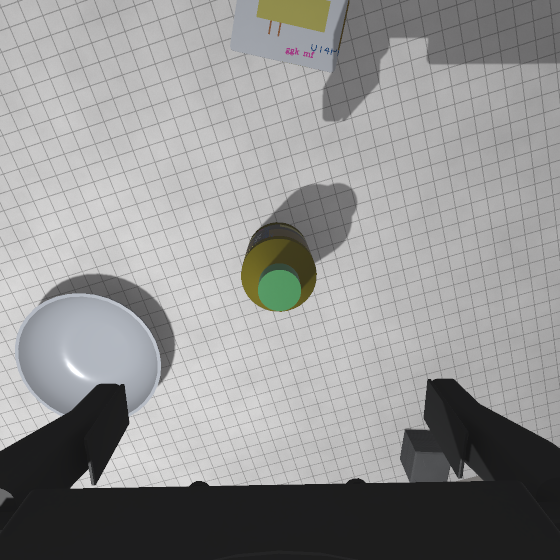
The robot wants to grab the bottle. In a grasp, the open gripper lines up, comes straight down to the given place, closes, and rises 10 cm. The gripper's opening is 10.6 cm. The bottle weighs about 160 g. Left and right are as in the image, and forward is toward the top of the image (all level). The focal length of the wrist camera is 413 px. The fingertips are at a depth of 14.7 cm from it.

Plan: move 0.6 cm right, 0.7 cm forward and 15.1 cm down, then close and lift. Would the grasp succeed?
Yes

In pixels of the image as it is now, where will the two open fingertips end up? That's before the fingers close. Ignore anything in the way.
(208, 271) and (359, 269)

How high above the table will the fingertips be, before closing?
8.8 cm

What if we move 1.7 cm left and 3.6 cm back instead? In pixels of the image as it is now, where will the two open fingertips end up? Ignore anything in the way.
(93, 487) and (372, 482)

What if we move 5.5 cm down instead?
(166, 338) and (385, 335)
